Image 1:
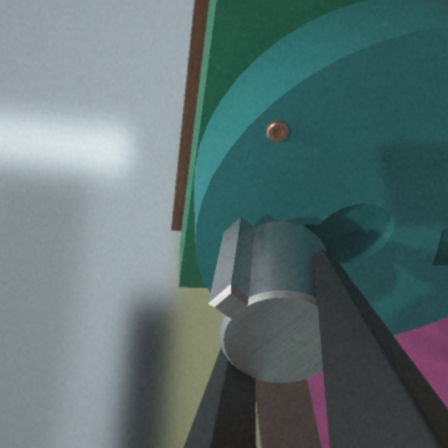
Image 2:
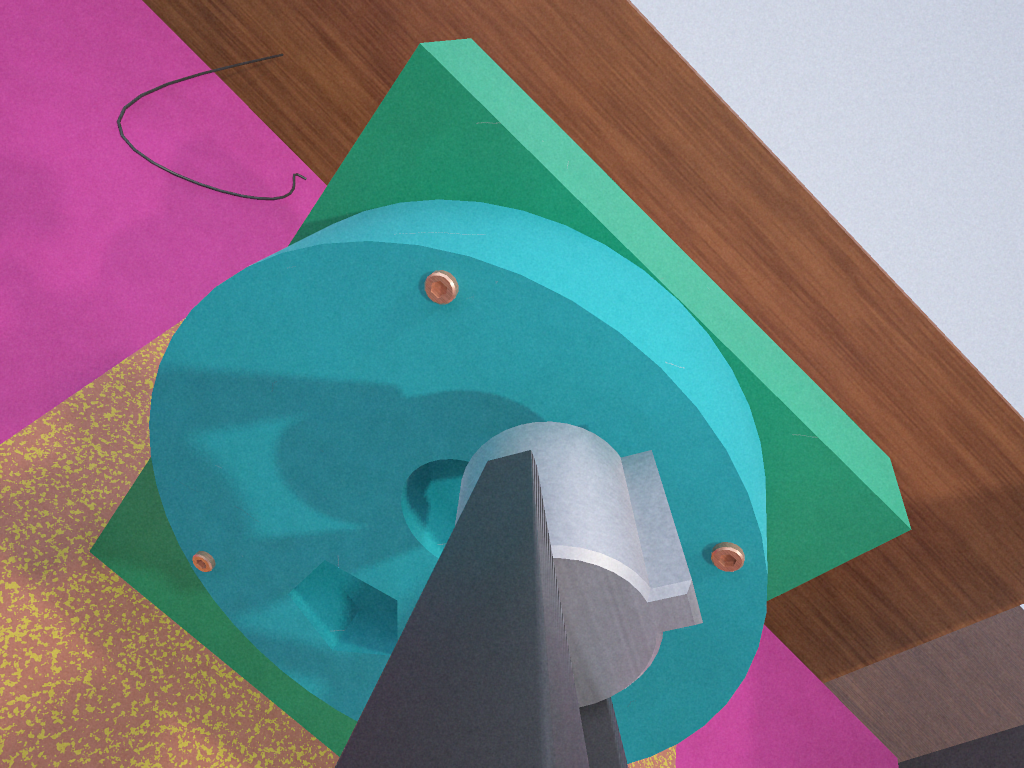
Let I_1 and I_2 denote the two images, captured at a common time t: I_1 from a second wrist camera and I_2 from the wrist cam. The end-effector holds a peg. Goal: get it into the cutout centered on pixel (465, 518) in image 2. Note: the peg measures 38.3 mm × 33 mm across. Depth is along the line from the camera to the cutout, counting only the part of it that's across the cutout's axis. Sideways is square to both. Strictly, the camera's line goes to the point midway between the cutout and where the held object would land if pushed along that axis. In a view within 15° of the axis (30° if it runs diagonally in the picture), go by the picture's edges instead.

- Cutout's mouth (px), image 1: (353, 235)
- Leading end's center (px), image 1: (279, 260)
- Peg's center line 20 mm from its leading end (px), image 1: (280, 299)
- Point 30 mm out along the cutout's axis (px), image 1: (381, 296)
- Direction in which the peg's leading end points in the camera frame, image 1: [0.02, -0.45, 0.89]
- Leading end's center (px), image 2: (545, 492)
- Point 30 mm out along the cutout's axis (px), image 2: (413, 608)
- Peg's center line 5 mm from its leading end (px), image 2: (546, 507)
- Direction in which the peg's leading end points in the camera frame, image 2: [0.02, -0.45, 0.89]
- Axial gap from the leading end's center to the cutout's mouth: 16.8 mm
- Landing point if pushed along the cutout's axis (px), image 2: (565, 446)
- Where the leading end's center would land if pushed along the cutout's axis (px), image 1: (271, 227)
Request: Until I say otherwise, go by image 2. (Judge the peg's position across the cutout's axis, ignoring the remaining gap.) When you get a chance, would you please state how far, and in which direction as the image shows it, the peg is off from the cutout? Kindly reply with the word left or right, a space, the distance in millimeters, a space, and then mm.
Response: right 12.8 mm
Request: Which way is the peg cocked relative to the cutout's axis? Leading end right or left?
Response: Left
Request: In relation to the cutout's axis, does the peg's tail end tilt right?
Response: Yes
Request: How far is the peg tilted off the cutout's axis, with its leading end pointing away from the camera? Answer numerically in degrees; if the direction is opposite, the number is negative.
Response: +8
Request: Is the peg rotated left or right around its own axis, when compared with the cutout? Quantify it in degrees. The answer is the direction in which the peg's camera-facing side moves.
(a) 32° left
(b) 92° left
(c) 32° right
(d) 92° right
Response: c
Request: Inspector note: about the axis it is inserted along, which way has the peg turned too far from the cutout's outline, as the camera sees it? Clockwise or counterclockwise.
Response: clockwise
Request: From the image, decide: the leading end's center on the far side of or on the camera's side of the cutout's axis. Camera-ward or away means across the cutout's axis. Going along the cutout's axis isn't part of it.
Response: Camera's side
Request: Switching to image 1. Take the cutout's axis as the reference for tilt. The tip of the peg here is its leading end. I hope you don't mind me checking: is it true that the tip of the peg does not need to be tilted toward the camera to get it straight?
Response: No
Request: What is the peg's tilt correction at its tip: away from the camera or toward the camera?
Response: The tip needs 16° toward the camera.
